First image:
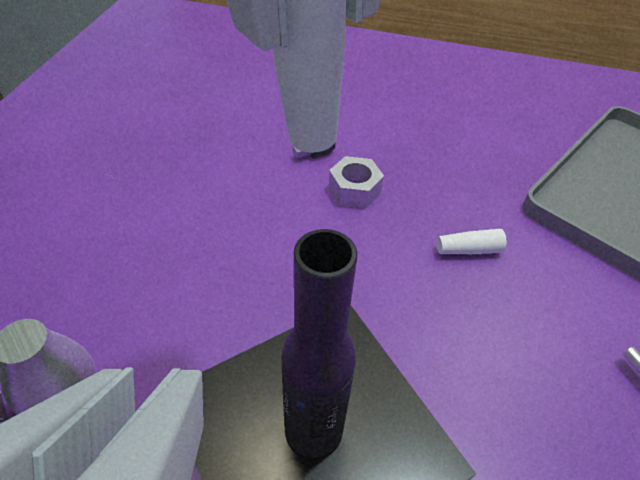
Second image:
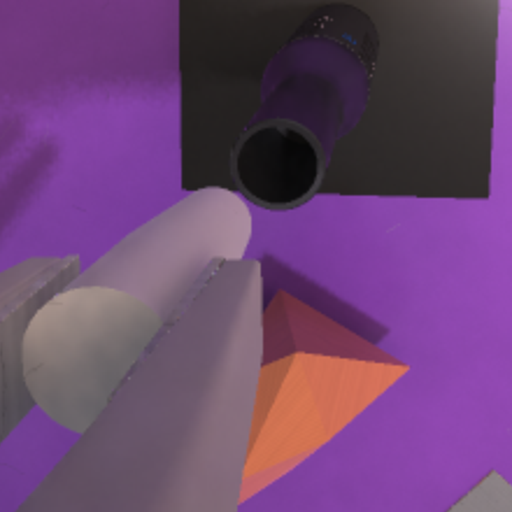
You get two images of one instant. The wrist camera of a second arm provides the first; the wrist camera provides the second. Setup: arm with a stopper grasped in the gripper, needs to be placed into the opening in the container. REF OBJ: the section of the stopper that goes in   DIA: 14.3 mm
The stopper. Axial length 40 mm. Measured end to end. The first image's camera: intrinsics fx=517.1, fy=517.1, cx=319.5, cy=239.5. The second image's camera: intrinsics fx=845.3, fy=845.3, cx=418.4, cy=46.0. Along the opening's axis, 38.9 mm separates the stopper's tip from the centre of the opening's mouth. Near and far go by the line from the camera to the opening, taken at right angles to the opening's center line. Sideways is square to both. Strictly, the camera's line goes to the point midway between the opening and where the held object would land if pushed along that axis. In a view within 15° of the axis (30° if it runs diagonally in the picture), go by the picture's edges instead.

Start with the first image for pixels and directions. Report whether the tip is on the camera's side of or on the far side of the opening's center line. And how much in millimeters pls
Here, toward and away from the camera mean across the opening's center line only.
far side, 1.7 mm
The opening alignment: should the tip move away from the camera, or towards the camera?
towards
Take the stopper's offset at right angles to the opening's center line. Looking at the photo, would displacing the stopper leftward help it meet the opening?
No
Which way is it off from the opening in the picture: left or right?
Left
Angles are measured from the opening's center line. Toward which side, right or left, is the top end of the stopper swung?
left
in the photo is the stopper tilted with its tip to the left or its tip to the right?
right
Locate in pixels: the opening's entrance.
[325, 251]
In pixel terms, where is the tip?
[313, 137]
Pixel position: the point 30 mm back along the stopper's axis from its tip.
[306, 6]
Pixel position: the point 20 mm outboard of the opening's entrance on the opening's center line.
[329, 202]
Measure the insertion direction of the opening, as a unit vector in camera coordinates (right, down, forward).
[-0.03, 0.65, 0.76]
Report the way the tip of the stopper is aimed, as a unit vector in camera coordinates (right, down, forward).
[0.03, 0.67, 0.74]
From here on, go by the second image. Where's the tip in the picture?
[214, 224]
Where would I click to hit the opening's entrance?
[277, 165]
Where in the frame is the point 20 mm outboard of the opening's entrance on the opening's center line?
[258, 203]
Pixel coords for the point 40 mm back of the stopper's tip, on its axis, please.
[99, 361]
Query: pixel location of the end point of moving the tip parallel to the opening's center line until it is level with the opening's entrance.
[261, 145]
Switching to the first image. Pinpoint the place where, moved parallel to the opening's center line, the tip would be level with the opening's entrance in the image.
[309, 246]
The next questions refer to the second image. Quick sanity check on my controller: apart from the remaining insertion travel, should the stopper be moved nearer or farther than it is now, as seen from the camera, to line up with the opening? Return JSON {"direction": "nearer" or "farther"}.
{"direction": "farther"}
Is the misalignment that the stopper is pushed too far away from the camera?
No
